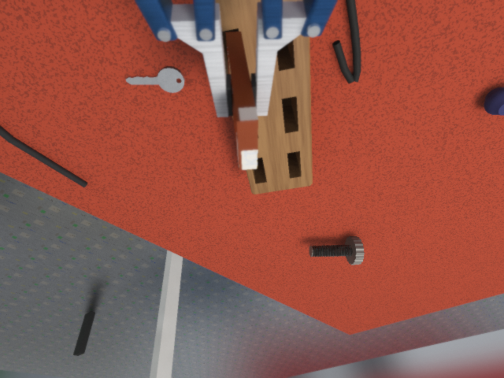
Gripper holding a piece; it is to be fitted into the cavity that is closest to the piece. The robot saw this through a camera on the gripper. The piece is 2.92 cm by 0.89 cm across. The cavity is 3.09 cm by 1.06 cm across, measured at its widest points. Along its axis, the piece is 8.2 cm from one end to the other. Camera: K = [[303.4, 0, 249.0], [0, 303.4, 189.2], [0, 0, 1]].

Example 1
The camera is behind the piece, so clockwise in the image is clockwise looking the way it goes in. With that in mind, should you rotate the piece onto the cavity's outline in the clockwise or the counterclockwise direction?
Rotate it in the counterclockwise direction.
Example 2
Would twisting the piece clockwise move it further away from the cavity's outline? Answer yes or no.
Yes
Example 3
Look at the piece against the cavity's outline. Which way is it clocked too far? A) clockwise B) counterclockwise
A
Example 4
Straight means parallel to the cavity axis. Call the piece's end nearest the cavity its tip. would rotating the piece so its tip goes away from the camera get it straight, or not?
yes
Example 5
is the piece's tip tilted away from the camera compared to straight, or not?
no
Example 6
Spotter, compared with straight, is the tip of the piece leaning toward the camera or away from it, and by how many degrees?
Toward the camera, 3°
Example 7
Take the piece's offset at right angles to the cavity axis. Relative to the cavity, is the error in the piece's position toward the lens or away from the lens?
Toward the lens
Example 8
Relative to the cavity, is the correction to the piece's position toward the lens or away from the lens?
Away from the lens
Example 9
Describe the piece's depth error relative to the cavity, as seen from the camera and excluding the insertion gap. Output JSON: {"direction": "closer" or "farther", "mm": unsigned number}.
{"direction": "closer", "mm": 1}
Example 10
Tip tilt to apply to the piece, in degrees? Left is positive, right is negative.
-2°
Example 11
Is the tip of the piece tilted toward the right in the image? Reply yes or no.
no
